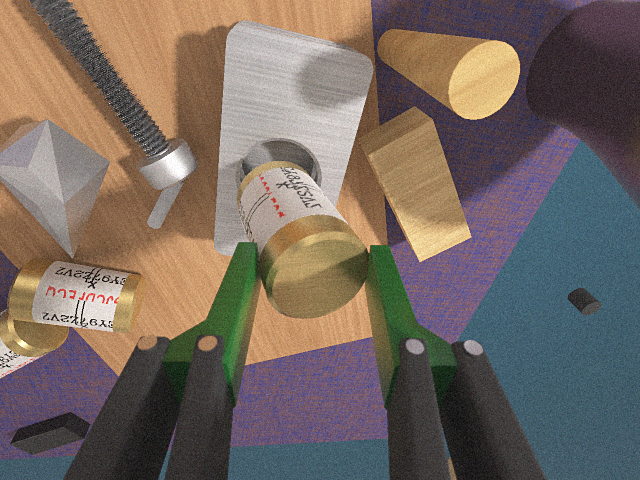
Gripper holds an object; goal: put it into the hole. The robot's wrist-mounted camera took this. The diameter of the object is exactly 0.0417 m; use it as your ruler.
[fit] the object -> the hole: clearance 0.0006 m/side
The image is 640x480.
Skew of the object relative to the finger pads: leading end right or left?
left
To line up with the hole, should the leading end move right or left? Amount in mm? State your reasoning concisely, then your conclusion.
Leading end at (275, 197), hole at (279, 180)
Gap along the axis ≈ 11.7 mm
Pushed straight in, it lands at (275, 187)
Its miss has a component of 4.7 px left
Scale that way ≈ 1.83 px/mm
Offset = 4.7 / 1.83 = 2.6 mm
So: 2.6 mm right
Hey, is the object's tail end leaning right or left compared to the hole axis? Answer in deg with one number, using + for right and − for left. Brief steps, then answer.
Leading end at (275, 197)
50 mm back along its center line: (305, 251)
If it were straight, that would be at (279, 255)
The difference has a component of 26.3 px right
At about 2.44 px/mm, that's 26.3 / 2.44 = 10.8 mm
Its tail end leans asin(10.8 / 50) = 12° that way, so its leading end points left
So: 12
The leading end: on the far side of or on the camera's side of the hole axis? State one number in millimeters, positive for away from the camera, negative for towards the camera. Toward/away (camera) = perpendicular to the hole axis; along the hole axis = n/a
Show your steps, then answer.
Leading end at (275, 197), hole at (279, 180)
Gap along the axis ≈ 11.7 mm
Pushed straight in, it lands at (275, 187)
Its miss has a component of 6.8 px away from the camera
Scale that way ≈ 1.66 px/mm
Offset = 6.8 / 1.66 = 4.1 mm
So: 4.1
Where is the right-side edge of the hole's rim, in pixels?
(318, 177)
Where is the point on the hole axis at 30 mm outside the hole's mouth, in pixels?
(281, 207)
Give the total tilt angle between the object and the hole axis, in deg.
12
